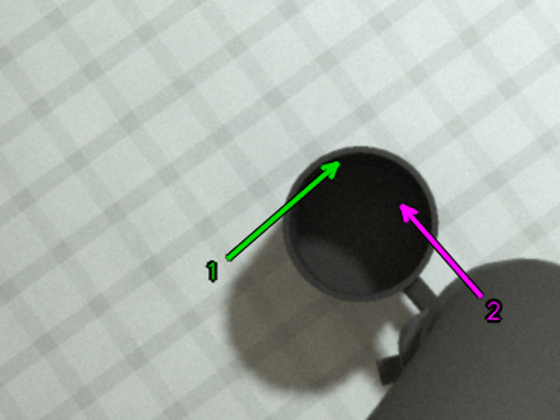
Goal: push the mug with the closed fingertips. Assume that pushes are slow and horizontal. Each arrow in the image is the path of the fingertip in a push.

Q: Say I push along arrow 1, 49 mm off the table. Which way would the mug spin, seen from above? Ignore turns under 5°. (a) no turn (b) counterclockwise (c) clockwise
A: c
